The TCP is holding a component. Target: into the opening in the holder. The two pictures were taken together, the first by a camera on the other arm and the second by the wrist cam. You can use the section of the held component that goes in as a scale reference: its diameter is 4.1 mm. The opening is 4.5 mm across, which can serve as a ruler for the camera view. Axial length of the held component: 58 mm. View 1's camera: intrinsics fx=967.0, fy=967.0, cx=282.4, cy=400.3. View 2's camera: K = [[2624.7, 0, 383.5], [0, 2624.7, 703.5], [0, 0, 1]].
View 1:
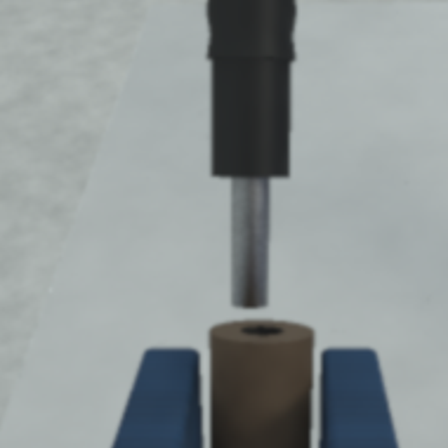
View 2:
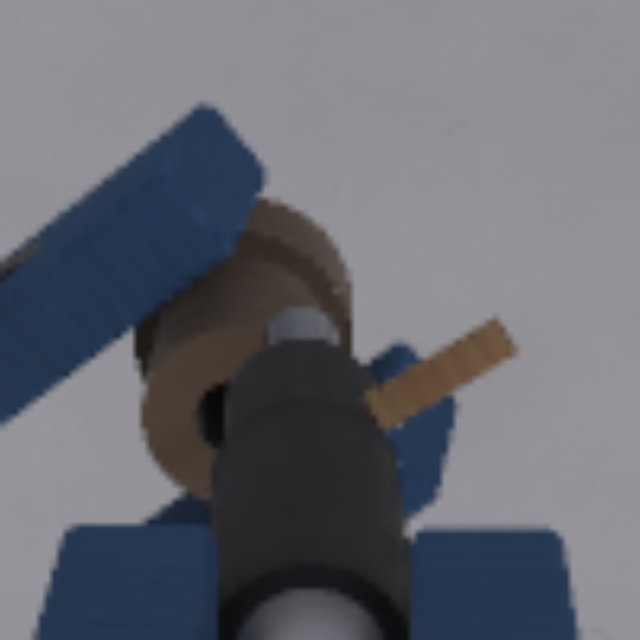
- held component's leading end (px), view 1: (249, 305)
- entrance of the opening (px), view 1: (262, 330)
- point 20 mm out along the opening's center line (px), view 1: (264, 129)
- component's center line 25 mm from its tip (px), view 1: (251, 63)
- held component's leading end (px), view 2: (301, 340)
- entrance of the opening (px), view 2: (234, 418)
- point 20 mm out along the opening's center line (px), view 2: (220, 545)
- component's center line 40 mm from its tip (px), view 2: (308, 601)
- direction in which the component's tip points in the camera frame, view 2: [-0.04, -0.41, 0.91]
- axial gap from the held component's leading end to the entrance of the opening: 1.4 mm
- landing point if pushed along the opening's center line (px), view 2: (302, 333)
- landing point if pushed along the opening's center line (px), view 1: (249, 317)
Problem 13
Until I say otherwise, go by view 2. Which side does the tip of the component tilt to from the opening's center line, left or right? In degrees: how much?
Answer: left, 1.1°
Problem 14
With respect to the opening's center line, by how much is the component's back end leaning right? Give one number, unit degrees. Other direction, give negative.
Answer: +1.1
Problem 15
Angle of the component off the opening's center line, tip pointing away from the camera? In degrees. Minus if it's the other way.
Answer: +1.3
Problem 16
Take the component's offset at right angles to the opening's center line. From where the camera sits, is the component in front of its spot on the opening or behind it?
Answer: in front
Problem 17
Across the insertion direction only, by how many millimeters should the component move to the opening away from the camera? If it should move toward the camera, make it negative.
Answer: +5.5 mm
